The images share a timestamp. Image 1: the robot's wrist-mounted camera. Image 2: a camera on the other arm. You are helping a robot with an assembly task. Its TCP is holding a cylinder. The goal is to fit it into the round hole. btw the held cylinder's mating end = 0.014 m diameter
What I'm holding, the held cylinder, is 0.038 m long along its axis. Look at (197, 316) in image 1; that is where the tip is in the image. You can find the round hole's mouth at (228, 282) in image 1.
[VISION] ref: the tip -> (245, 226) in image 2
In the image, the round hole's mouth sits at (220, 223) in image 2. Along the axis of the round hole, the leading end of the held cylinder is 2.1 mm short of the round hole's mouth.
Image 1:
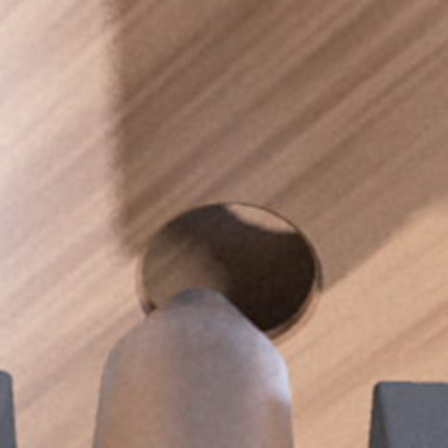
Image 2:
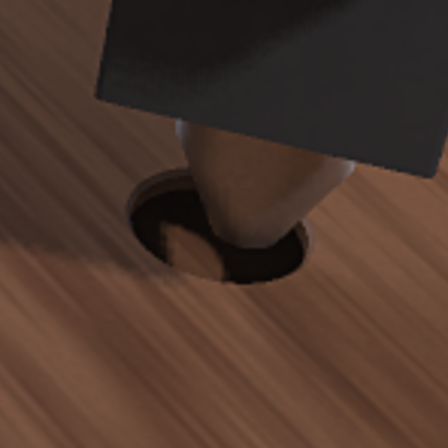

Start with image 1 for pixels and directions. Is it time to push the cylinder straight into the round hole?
No. Move the cylinder 2.5 mm right and 1.9 mm to the near side. Then guide it straight in.
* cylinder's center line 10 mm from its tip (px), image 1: (194, 402)
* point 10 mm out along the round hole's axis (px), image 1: (228, 363)
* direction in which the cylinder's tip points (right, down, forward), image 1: [0.04, -0.42, 0.91]
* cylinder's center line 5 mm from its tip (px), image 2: (258, 174)
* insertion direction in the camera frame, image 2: [-0.13, 0.77, 0.63]
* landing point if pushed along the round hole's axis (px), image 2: (240, 247)
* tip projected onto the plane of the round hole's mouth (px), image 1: (198, 301)
